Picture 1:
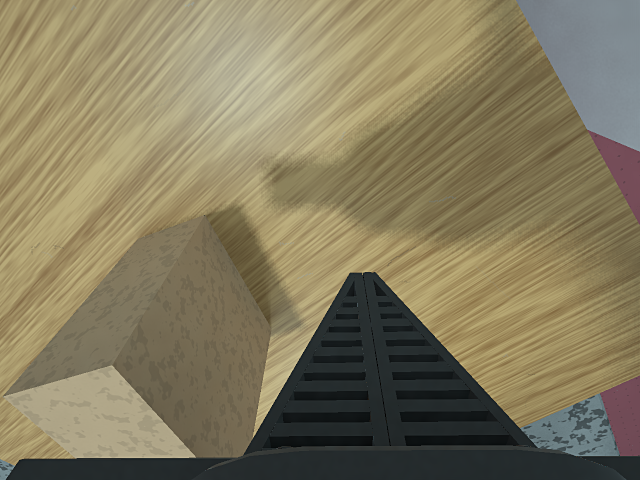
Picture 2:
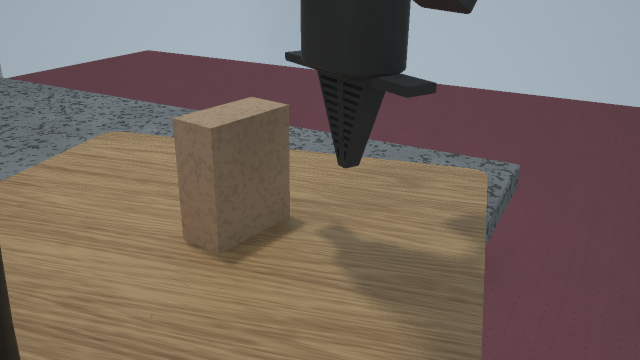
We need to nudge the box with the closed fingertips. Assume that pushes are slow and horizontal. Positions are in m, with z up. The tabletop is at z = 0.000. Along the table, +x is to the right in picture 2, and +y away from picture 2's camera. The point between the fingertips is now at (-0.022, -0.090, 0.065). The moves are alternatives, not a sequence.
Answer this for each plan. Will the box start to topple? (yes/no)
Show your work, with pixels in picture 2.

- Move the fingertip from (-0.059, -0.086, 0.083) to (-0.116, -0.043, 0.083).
Center of mass: (236, 171)
Path: (292, 138) to (217, 119)
The push is 0.083 m up, and the edge of the base is 0.019 m past the center of mass.
Tipping takes table friction over about 0.2, and most tables have more.
Answer: yes

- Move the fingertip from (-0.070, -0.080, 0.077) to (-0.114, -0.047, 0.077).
Center of mass: (236, 171)
Path: (277, 143) to (220, 127)
The push is 0.077 m up, and the edge of the base is 0.019 m past the center of mass.
Tipping takes table friction over about 0.2, and most tables have more.
Answer: yes
